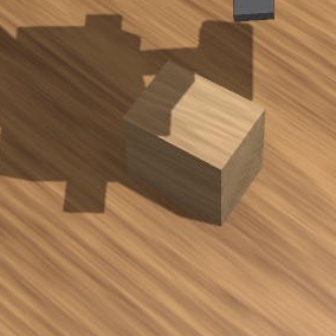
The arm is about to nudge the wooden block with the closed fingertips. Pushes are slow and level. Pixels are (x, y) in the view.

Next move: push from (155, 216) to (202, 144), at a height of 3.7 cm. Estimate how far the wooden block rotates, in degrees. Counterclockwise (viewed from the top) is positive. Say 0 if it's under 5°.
26
